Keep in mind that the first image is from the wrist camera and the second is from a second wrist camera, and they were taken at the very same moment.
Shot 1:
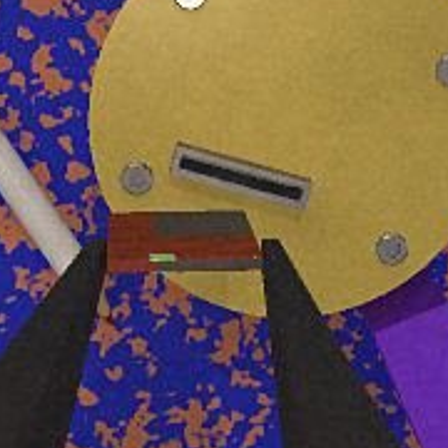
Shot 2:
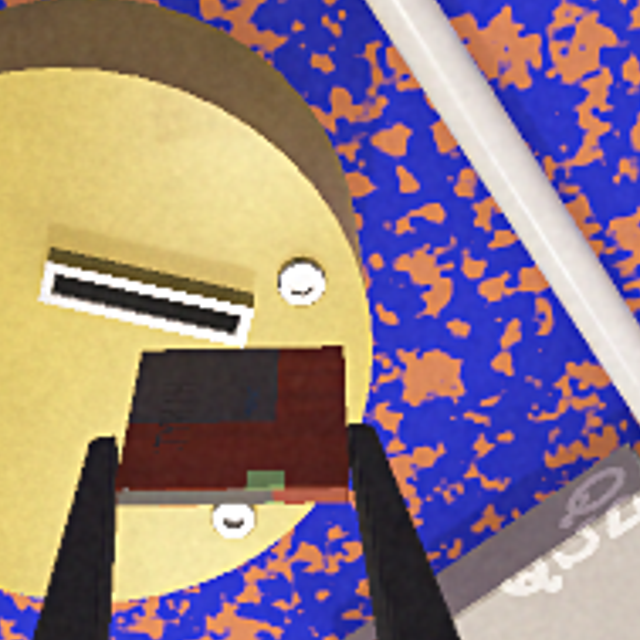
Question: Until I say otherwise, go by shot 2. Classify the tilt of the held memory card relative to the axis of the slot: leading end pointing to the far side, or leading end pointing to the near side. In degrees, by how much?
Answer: near side, 1 deg

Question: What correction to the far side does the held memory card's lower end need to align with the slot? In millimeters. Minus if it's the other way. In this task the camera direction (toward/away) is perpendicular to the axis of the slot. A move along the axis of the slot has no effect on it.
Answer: 3.9

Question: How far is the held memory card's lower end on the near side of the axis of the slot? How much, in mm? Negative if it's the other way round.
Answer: 3.9

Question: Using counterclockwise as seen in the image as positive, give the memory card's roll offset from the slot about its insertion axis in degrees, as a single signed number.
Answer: 16

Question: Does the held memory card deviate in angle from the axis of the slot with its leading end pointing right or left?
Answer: right

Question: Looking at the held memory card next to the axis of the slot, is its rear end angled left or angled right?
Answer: left

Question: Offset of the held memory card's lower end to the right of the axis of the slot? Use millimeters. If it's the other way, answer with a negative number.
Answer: 12.4

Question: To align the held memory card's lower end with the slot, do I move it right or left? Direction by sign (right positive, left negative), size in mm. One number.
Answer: -12.4
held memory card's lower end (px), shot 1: (176, 216)
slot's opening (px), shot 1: (241, 178)
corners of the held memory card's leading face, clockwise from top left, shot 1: (109, 212), (243, 210), (243, 221), (109, 223)
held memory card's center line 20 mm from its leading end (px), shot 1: (182, 245)
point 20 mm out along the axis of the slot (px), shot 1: (248, 202)
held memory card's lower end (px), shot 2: (242, 355)
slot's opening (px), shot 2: (146, 305)
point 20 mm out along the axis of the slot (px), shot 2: (137, 374)
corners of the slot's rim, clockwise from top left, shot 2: (56, 275), (239, 316), (235, 334), (52, 293)
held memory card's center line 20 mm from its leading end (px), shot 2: (236, 438)
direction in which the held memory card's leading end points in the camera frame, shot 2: [0.04, -0.51, 0.86]
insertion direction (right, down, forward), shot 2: [0.01, -0.50, 0.86]
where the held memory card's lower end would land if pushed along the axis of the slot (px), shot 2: (243, 284)
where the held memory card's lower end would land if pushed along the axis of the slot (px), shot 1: (175, 191)

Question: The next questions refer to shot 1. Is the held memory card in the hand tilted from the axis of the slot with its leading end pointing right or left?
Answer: left

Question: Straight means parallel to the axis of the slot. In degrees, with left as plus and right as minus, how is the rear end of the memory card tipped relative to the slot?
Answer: -2°
